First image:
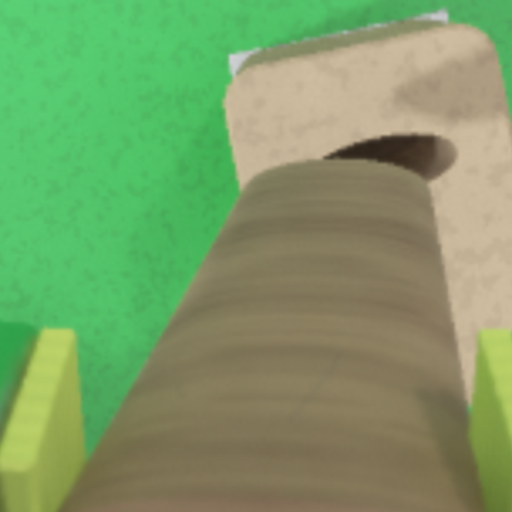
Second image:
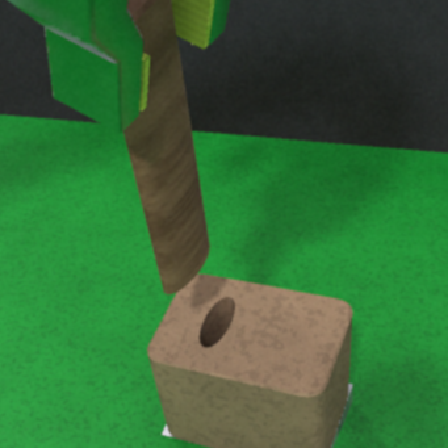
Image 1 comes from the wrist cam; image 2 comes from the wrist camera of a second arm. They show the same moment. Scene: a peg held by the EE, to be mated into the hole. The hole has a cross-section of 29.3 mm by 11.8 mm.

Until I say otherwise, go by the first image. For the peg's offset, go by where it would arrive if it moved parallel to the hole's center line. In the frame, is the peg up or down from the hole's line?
It's up from the line in the frame.

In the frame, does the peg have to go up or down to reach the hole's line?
It has to go down in the frame.

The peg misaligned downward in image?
No

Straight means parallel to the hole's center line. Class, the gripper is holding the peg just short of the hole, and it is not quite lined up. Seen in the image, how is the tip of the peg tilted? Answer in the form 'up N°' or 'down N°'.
up 3°

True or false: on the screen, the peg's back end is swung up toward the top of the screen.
False

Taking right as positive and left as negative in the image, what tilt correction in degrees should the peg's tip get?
-5°

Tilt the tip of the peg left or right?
Left

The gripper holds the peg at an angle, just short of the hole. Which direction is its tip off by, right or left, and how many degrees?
Right, 5 degrees

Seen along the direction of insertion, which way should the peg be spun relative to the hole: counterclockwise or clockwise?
It should be spun counterclockwise.

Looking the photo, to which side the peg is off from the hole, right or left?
Left
